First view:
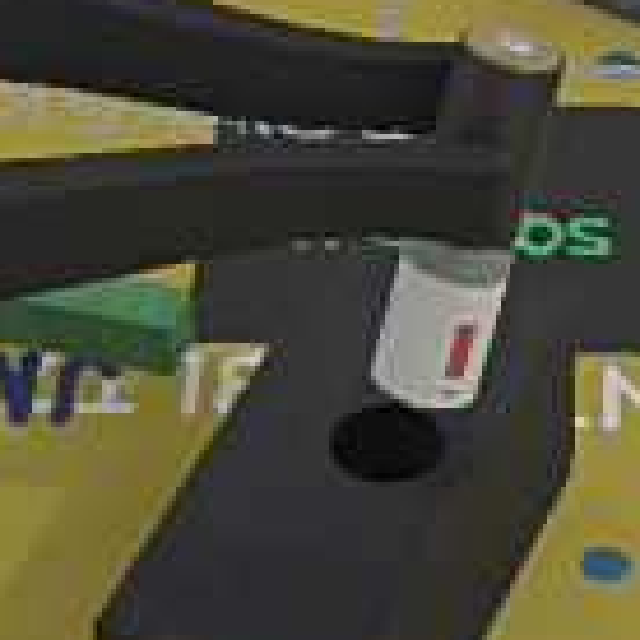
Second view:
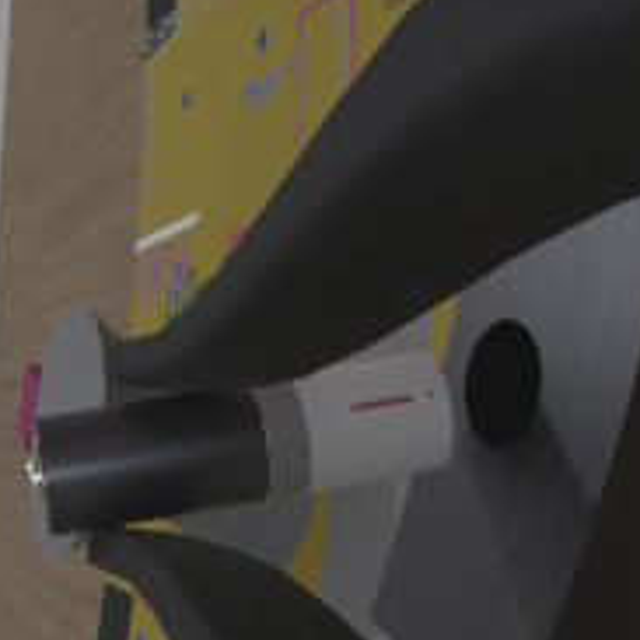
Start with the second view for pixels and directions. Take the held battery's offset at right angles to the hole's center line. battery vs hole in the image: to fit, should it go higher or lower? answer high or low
high
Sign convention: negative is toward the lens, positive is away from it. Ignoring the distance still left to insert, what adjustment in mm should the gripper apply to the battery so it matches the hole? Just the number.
-4
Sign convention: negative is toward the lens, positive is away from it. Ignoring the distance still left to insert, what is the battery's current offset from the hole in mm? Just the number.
4
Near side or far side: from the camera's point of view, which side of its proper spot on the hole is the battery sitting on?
Far side
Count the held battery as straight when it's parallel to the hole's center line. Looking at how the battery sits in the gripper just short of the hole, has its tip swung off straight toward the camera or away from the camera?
Its tip has swung 12° toward the camera.
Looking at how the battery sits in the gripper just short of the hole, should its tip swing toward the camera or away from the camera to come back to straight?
Its tip should swing 12° away from the camera.
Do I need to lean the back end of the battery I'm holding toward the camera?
Yes.
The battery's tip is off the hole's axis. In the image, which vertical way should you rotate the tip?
Down
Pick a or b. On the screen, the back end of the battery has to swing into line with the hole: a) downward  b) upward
b
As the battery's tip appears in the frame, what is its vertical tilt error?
Tip tilted up
